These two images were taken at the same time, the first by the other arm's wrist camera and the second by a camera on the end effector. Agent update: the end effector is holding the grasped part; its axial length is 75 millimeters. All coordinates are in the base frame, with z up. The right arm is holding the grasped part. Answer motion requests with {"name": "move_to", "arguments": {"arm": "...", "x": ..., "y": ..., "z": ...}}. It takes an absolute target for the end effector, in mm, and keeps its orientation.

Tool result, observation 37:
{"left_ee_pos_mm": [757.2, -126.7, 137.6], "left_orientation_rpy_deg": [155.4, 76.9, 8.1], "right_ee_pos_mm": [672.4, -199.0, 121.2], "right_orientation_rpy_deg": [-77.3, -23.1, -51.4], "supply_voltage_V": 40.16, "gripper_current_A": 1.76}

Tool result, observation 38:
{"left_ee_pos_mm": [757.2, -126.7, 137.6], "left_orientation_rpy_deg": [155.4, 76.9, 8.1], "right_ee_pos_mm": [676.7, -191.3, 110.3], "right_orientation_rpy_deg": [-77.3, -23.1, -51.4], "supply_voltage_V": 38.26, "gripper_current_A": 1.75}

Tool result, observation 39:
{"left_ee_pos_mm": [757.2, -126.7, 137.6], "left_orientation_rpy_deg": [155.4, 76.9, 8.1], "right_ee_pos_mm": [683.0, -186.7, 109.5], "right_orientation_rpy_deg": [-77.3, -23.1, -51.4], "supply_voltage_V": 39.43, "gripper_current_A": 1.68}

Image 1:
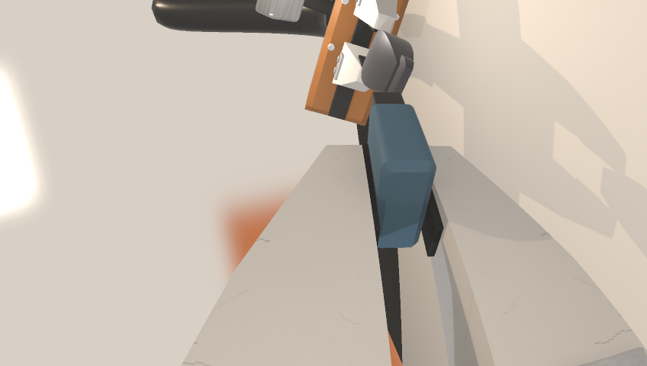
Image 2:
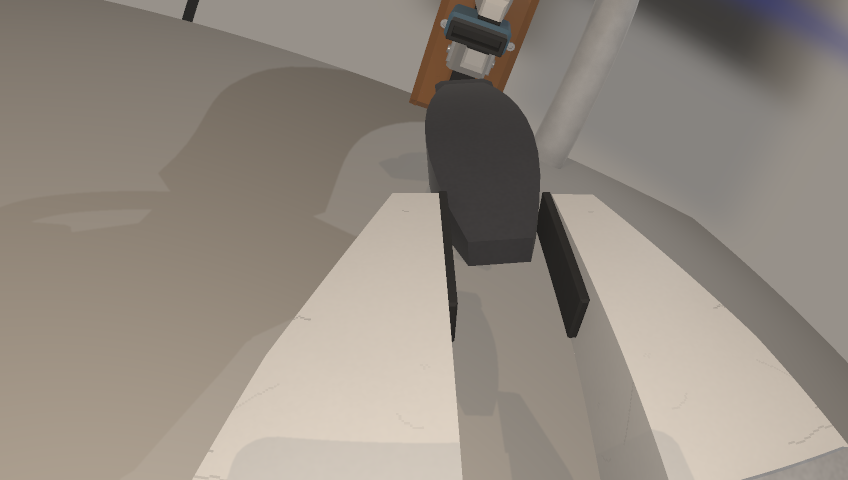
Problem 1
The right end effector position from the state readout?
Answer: [683.0, -186.7, 109.5]
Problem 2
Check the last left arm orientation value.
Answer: [155.4, 76.9, 8.1]
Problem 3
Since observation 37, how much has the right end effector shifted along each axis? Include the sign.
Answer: [10.6, 12.3, -11.7]
